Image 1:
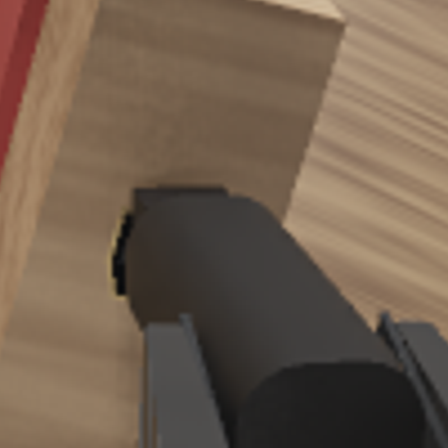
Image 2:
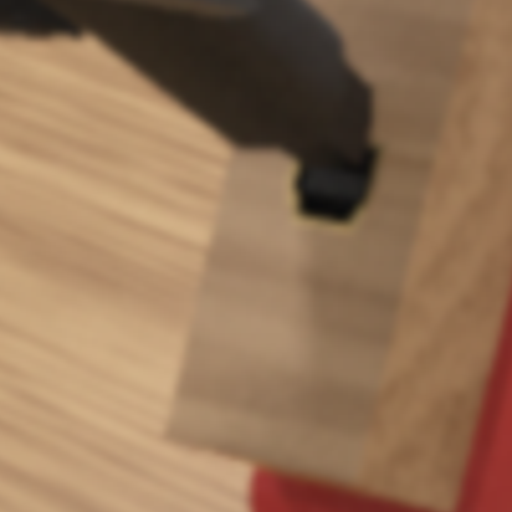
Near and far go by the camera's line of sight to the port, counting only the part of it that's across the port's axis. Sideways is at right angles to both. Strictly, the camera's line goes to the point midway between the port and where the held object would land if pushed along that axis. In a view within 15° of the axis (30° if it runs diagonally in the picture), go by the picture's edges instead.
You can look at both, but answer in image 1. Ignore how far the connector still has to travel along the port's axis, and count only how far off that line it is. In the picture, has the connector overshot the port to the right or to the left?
It has overshot to the right.
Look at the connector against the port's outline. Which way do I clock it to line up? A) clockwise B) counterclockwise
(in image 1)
A
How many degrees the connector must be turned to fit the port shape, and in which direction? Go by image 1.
14° clockwise
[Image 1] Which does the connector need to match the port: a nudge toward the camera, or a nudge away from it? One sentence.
It needs a nudge away from the camera.
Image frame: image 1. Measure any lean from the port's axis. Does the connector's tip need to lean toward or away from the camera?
It needs to lean toward the camera.
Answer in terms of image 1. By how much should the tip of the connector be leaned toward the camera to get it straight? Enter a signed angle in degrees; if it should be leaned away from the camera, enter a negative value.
5°
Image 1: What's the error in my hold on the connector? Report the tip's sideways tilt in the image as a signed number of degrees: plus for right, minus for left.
-4°
